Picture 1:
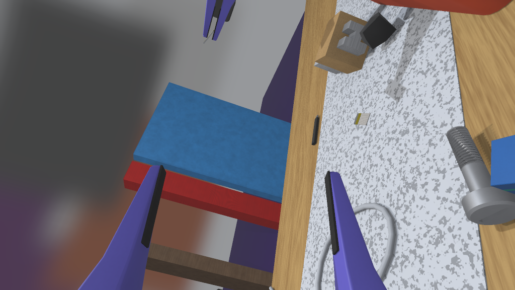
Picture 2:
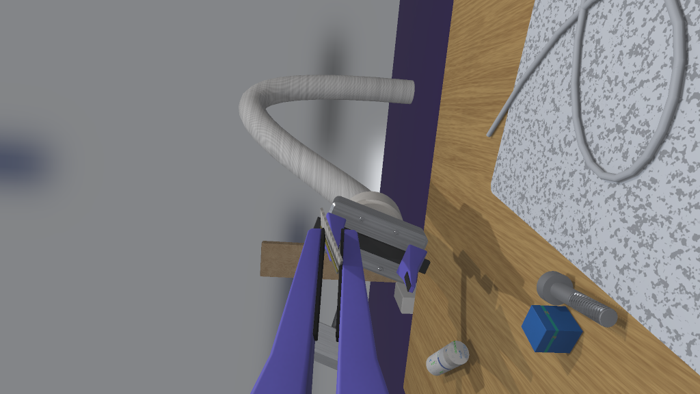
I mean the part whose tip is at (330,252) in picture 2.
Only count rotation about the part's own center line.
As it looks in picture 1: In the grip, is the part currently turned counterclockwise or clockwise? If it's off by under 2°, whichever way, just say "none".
Clockwise
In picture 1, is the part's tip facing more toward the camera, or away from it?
Toward
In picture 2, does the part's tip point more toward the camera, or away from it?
Away
